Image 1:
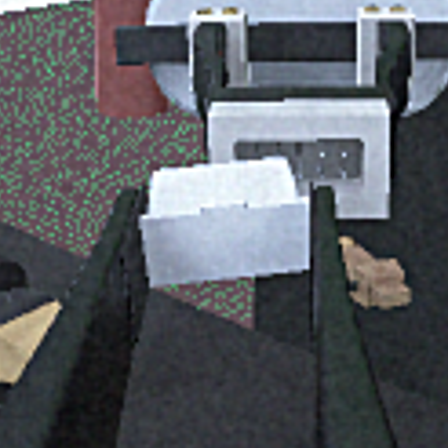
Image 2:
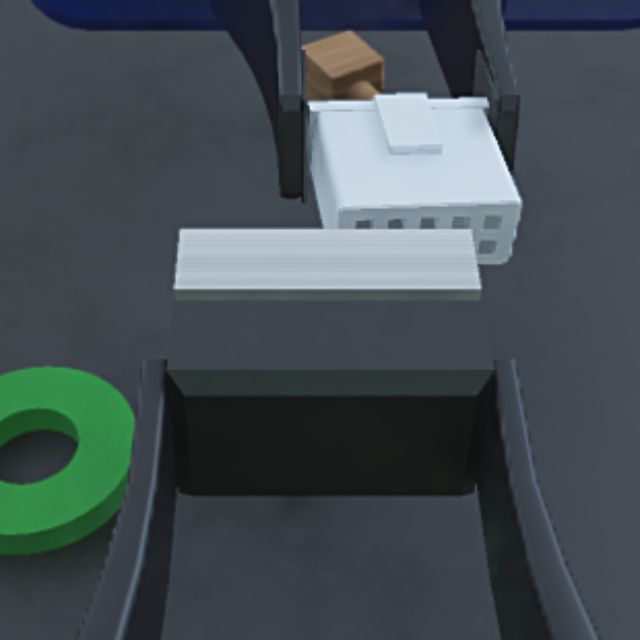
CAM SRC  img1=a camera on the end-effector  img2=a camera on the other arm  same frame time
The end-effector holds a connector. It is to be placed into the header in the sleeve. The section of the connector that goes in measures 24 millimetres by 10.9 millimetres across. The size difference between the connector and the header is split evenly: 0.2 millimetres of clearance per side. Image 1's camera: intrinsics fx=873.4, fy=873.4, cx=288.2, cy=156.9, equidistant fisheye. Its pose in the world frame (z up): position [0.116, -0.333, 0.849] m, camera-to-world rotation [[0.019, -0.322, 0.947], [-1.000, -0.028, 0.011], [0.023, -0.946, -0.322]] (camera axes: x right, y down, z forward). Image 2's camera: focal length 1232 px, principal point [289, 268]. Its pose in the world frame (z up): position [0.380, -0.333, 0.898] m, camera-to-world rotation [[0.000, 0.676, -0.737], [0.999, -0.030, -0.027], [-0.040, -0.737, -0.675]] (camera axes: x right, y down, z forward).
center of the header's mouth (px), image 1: [299, 168]
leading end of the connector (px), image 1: [222, 192]
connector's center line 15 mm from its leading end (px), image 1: [225, 225]
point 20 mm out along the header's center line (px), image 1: [298, 208]
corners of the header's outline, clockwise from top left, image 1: [233, 140], [364, 138], [364, 195], [235, 196]
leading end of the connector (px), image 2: [426, 237]
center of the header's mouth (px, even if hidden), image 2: [324, 293]
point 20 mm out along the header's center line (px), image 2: [321, 190]
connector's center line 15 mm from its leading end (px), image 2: [404, 166]
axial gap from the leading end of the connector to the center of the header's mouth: 11.1 mm
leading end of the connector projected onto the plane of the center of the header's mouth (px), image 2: [434, 296]
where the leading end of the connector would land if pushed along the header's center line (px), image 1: [227, 171]

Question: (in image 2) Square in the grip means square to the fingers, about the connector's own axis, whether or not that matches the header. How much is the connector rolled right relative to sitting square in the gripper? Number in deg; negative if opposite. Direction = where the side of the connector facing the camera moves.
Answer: 3

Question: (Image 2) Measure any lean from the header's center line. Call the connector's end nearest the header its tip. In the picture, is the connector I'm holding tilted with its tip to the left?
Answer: No

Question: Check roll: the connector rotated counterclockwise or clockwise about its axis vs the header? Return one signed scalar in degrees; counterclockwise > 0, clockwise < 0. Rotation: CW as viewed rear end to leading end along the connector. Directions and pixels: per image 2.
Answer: 3

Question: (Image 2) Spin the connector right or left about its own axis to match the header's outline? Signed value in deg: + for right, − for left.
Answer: -3

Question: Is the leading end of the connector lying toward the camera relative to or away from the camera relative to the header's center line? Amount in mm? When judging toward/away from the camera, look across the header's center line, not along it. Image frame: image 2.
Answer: 1.9 mm away

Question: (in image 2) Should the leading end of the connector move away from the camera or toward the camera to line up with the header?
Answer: toward
